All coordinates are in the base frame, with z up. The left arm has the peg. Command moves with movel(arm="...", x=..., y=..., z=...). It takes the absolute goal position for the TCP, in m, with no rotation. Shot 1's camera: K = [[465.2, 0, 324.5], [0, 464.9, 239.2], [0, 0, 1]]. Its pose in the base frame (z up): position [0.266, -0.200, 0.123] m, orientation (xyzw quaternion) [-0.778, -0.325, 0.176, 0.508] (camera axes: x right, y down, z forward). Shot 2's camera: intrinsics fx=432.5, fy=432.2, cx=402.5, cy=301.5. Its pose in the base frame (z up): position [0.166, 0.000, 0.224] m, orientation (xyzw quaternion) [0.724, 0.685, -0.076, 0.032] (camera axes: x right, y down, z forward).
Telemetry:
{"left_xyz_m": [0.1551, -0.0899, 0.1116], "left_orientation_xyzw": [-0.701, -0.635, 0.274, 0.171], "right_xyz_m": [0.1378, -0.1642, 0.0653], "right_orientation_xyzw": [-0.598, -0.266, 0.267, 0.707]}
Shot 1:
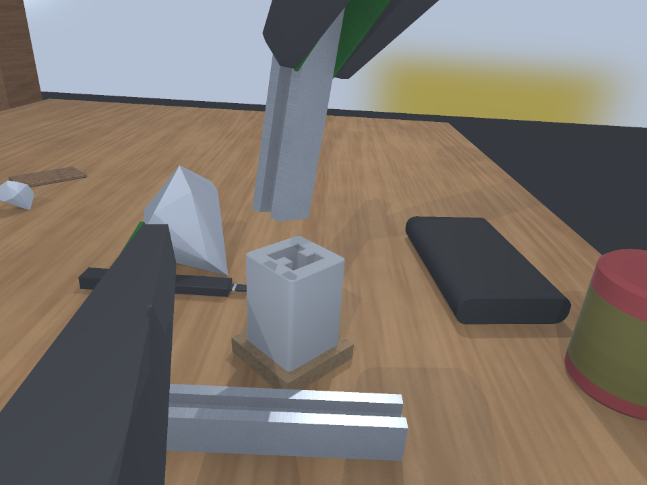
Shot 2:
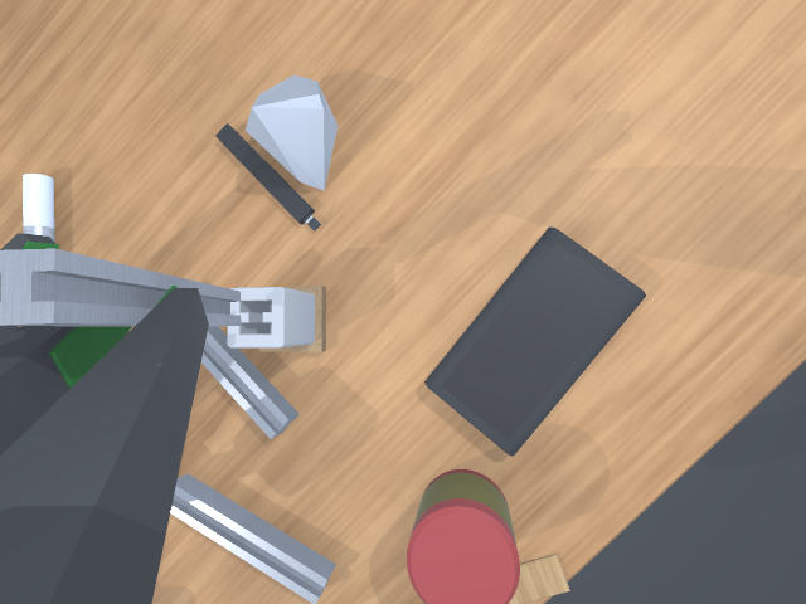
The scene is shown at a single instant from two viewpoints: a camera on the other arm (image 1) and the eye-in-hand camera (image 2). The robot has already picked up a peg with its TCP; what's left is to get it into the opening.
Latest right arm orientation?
[-0.598, -0.266, 0.267, 0.707]

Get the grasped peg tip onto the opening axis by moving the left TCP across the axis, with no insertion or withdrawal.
movel(arm="left", x=0.1584, y=-0.0851, z=0.1116)

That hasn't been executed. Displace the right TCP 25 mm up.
movel(arm="right", x=0.1378, y=-0.1642, z=0.0903)
